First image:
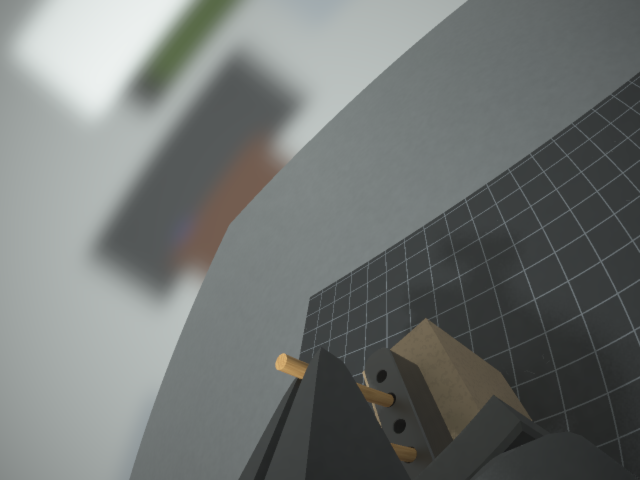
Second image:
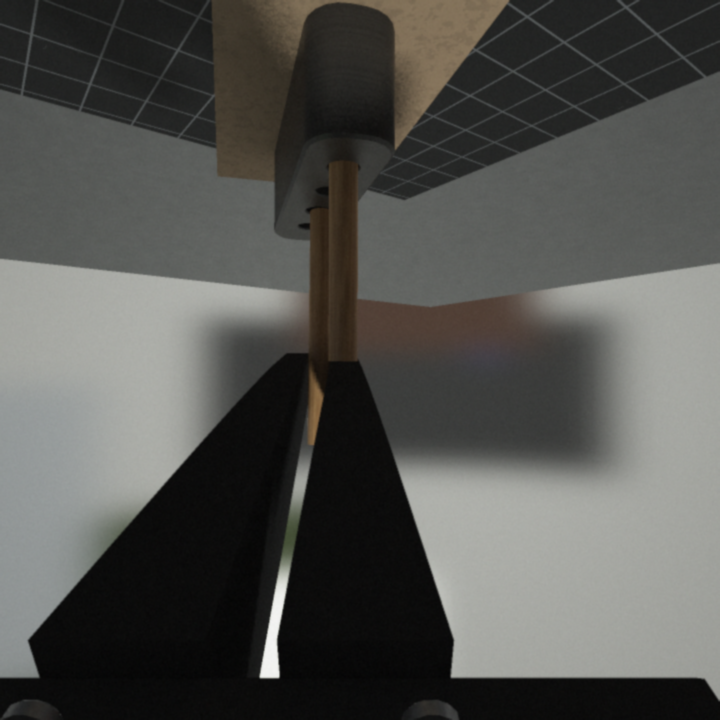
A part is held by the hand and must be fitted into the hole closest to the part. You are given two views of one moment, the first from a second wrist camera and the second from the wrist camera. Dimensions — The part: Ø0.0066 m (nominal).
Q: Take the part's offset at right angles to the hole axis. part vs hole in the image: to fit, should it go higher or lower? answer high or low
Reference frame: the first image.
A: high
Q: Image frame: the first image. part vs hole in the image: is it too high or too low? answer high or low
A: low
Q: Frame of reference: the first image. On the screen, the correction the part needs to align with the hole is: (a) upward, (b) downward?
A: (a) upward
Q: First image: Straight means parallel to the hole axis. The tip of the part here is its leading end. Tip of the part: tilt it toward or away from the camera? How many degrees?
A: Toward, 5°
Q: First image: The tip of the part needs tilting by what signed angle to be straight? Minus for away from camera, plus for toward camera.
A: +5°
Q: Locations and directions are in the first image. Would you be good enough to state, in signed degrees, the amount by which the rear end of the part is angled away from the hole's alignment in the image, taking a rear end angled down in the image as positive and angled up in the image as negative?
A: +2°
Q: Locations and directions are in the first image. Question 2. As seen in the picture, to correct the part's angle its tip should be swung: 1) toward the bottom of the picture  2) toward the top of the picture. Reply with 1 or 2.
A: 1
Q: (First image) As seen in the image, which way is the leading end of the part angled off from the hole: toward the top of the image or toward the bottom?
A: top
